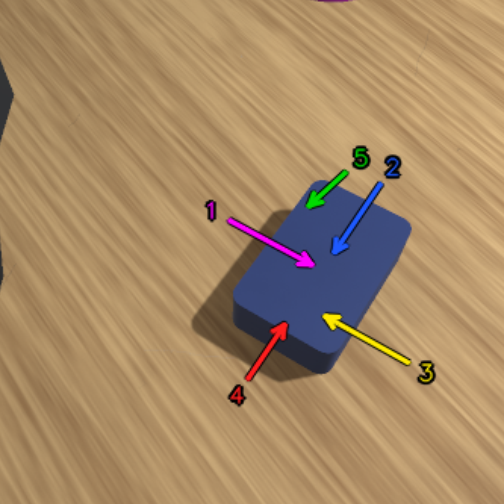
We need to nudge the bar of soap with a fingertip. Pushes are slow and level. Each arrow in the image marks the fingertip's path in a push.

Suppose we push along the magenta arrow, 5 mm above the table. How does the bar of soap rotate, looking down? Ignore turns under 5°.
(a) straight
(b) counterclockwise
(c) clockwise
c

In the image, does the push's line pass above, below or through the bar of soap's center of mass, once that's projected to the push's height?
Above it

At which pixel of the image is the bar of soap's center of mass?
(321, 273)

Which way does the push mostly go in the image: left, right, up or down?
right

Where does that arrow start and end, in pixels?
From (229, 220) to (311, 264)
